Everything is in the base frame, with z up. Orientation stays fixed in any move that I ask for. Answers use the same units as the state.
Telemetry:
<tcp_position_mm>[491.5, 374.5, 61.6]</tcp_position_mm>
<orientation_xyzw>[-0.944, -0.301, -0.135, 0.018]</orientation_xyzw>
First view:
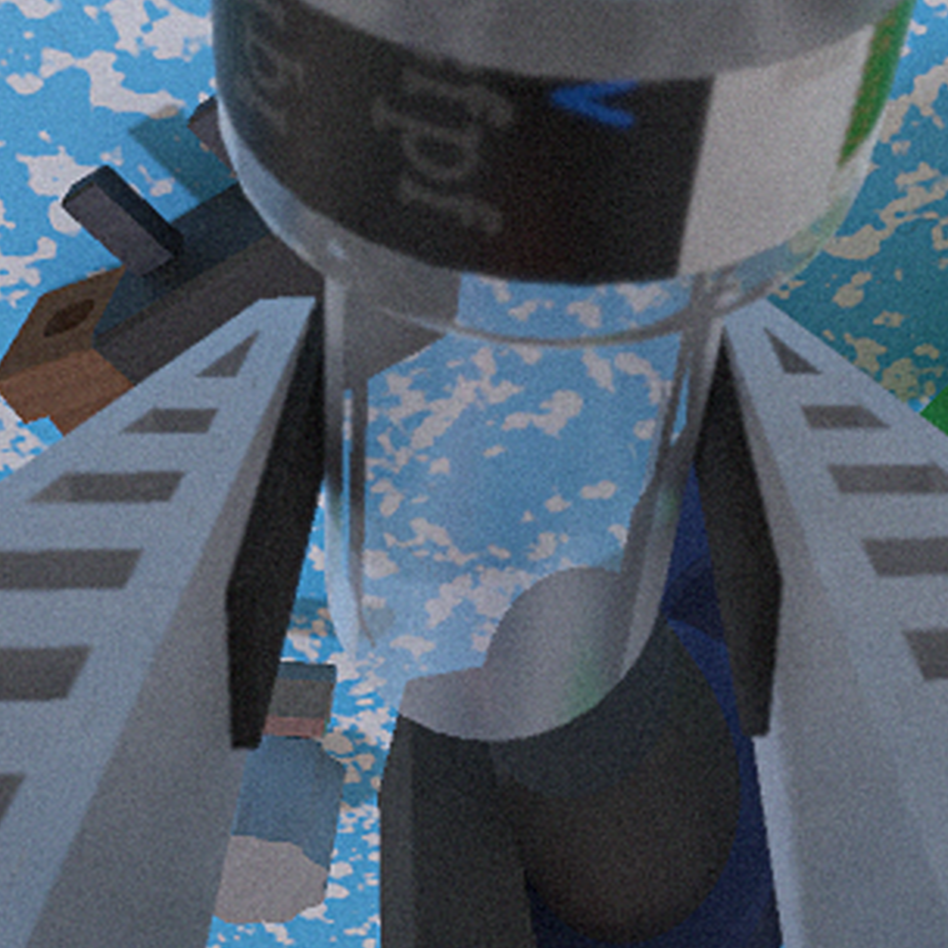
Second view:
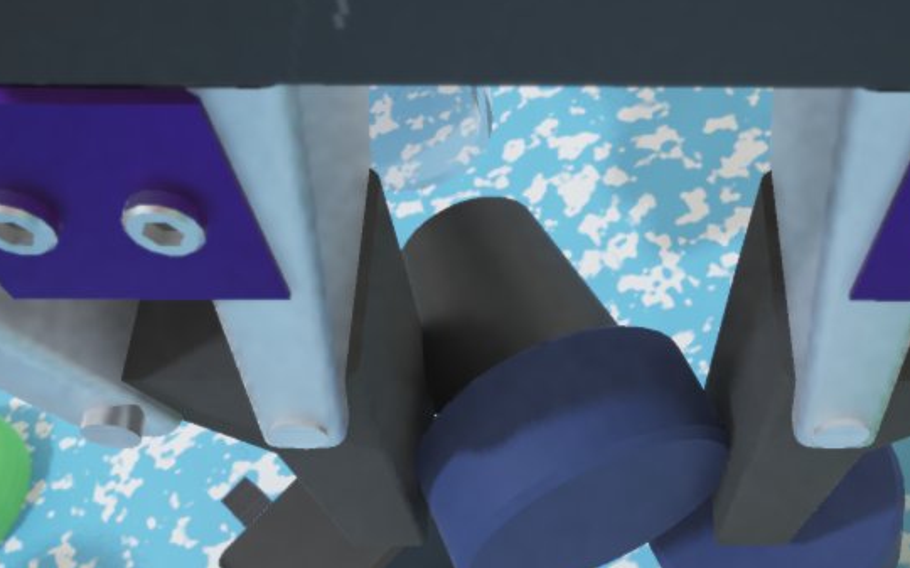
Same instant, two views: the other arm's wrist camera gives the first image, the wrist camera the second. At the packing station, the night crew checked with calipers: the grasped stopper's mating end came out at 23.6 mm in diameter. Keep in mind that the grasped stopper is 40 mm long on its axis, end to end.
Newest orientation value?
[-0.944, -0.301, -0.135, 0.018]
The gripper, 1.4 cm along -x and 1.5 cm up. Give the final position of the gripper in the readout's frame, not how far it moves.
[477.5, 374.5, 76.6]
